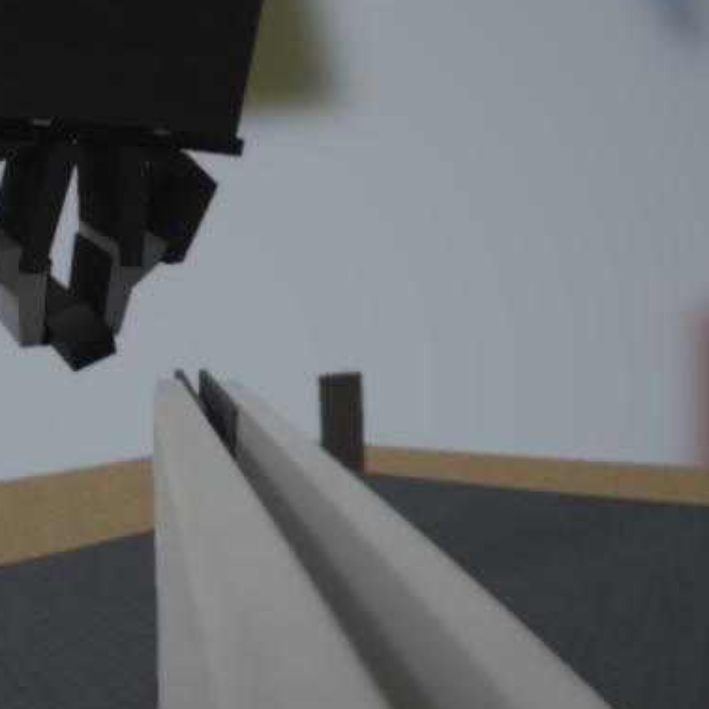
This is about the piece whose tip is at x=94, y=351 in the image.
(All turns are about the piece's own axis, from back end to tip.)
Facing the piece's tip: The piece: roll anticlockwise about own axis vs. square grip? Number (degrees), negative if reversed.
18
